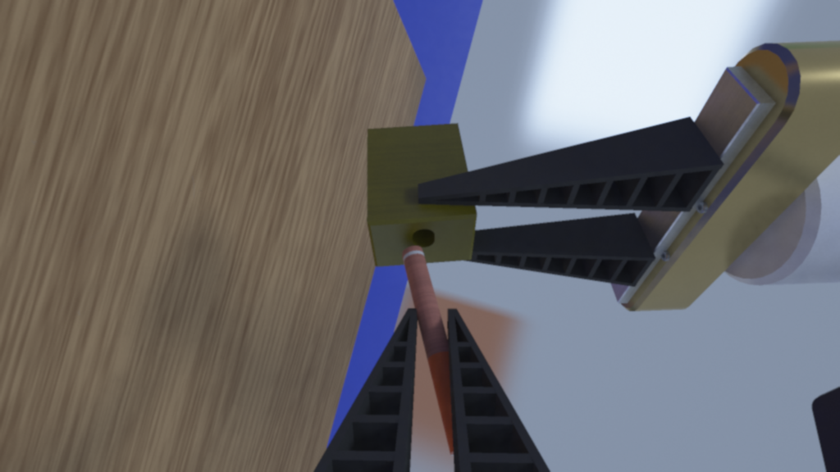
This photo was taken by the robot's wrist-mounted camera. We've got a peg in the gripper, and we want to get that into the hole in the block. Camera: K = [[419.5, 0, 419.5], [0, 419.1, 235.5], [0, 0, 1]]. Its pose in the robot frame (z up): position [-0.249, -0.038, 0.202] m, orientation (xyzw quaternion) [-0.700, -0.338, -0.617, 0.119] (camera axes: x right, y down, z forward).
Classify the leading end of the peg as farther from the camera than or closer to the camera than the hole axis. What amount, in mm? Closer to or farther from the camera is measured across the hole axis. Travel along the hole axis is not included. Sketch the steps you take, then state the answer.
Tip at [412, 254], hole at [423, 238]
Gap along the axis ≈ 4.1 mm
Pushed straight in, it lands at [411, 246]
Its miss has a component of 7.0 px farther from the camera
Scale that way ≈ 1.4 px/mm
Offset = 7.0 / 1.4 = 5.0 mm
Answer: 5.0 mm farther
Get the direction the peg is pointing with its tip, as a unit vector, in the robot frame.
[-0.03, 0.85, -0.53]
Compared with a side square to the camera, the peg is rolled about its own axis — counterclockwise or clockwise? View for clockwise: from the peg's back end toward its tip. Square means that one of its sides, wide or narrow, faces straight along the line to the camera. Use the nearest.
Clockwise
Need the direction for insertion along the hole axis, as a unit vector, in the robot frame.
[0.00, 0.92, -0.40]
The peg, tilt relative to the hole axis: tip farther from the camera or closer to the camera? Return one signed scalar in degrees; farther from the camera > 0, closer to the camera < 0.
-2
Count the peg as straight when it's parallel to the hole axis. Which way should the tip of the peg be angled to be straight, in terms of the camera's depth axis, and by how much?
Away from the camera, 2°
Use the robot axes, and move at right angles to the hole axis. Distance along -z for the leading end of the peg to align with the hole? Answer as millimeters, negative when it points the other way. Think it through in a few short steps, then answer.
Move right ≈ 5.4 mm, along [-0.04, 0.40, 0.92]
Move farther from the camera ≈ -5.0 mm, along [1.00, 0.02, 0.04]
z: 5.4 × 0.92 + -5.0 × 0.04 = 4.8 mm
Answer: -4.8
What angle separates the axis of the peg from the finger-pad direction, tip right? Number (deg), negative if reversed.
-14
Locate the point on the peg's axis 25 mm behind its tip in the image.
[425, 304]
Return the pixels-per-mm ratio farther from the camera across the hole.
1.4
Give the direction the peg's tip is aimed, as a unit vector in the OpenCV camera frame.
[-0.22, -0.78, 0.58]
